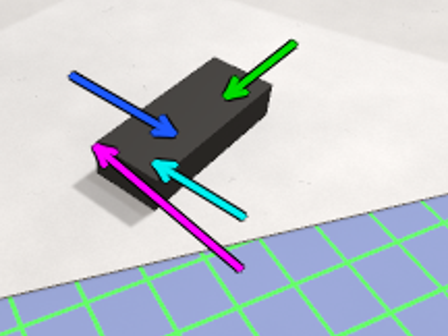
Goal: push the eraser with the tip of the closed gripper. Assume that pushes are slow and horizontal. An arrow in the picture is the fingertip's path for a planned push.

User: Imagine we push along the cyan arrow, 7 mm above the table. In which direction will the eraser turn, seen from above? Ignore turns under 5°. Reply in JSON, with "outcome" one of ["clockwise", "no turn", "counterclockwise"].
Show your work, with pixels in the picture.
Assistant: The push goes from (242, 216) to (156, 163).
In the picture, it goes mostly left.
The center of mass is at (187, 127).
The push's line passes below the center of mass.
Pushing left, below the center of mass, turns it clockwise.
Answer: {"outcome": "clockwise"}
